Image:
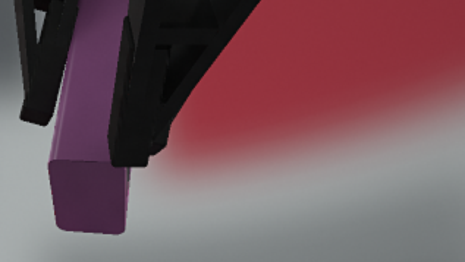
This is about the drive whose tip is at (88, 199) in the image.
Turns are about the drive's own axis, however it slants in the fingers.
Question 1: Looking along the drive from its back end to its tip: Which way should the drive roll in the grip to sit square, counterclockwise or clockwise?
Counterclockwise
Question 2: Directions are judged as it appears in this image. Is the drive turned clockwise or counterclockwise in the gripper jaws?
Counterclockwise
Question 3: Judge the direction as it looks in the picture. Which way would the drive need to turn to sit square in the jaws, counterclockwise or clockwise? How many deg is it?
19.5 degrees clockwise
